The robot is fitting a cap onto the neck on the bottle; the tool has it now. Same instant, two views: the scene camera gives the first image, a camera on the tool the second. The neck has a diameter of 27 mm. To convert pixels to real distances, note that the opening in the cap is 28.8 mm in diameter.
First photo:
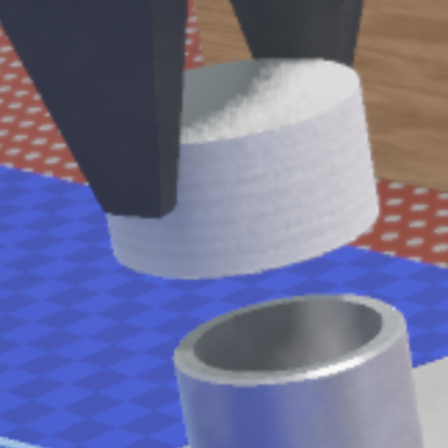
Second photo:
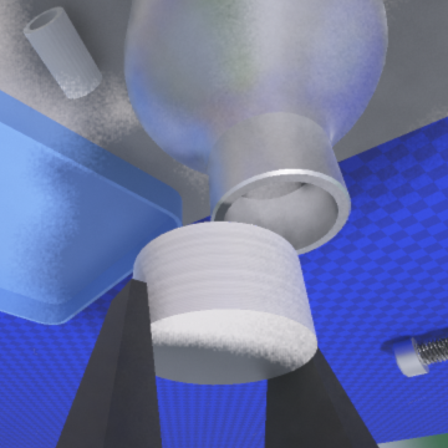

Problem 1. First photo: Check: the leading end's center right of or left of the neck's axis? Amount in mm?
2.8 mm left

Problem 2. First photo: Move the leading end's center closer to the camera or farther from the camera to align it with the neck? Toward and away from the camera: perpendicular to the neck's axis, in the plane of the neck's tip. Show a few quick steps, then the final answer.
The first photo: leading end at x=246, y=231, neck at x=288, y=335
The second photo: leading end at x=215, y=272, neck at x=279, y=221
Let g be the gap along the axis, d the offset away from the first photo's camera, and s the offset to the right in the first photo
s ≈ -2.8 mm
In the first photo it looks 12.9 mm out along the axis: 0.94 g + 0.34 d = 12.9
In the second photo it looks -13.7 mm across the axis (right is positive): -0.99 d + 0.15 s = -13.7
Solving: g = 8.9 mm, d = 13.4 mm
So: Closer

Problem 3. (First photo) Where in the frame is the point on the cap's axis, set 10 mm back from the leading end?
x=232, y=150

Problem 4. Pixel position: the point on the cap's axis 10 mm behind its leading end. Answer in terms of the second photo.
x=218, y=320

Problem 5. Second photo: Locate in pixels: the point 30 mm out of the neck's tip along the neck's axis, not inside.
x=310, y=374

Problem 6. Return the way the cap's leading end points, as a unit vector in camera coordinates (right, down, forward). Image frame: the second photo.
[0.01, -0.77, 0.64]

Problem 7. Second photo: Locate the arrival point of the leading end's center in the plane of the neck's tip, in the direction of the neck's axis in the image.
x=213, y=236

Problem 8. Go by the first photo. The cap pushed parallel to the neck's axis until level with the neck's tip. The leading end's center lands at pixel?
x=258, y=300
